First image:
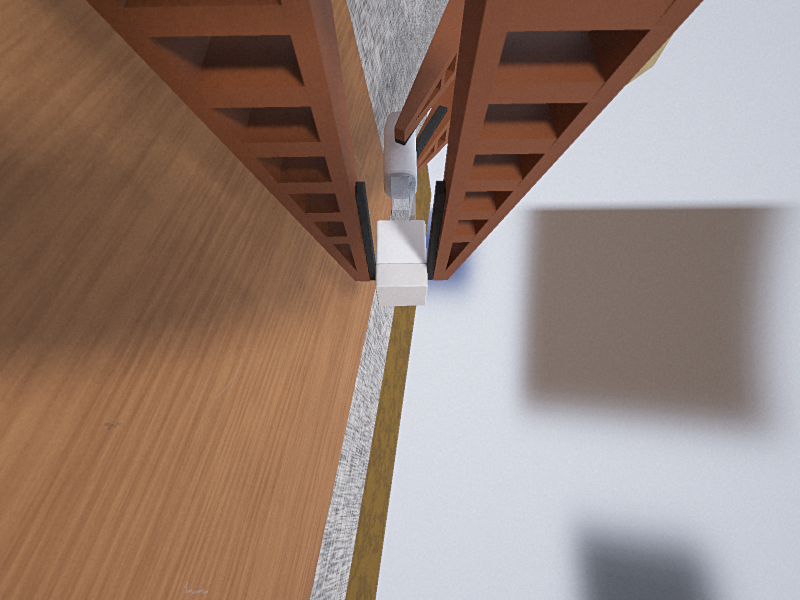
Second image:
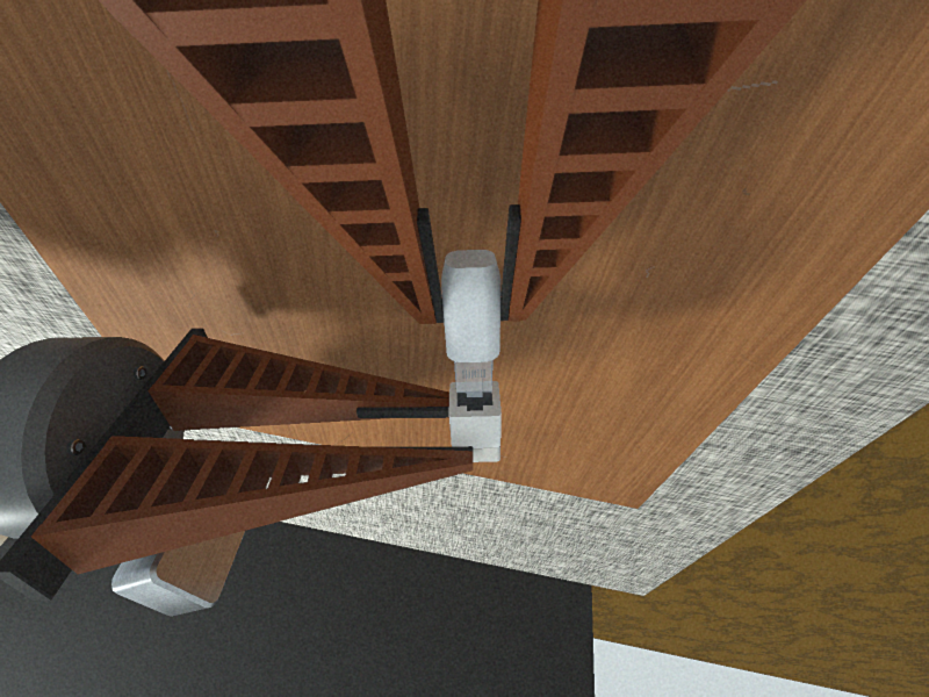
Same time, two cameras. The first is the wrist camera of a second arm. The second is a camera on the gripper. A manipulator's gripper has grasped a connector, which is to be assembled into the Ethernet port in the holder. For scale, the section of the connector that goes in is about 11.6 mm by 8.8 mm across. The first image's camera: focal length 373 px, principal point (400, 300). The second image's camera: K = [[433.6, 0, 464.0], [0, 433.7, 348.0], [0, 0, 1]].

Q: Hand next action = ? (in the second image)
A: It's lined up and straight, so push it straight in.
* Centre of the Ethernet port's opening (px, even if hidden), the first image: (400, 234)
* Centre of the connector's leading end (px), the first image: (400, 220)
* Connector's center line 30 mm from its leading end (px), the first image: (400, 155)
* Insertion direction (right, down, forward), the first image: [0.01, 0.93, -0.38]
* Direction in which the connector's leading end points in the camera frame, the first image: [0.01, 0.93, -0.38]
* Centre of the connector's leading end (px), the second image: (474, 385)
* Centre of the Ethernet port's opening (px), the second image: (474, 398)
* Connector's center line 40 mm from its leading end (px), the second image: (470, 277)
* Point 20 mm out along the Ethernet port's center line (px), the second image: (473, 352)
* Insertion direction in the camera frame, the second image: [0.04, 0.78, 0.63]
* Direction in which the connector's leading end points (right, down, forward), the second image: [0.04, 0.78, 0.63]
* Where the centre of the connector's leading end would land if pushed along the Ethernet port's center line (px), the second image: (474, 398)
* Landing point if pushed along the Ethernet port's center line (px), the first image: (400, 234)
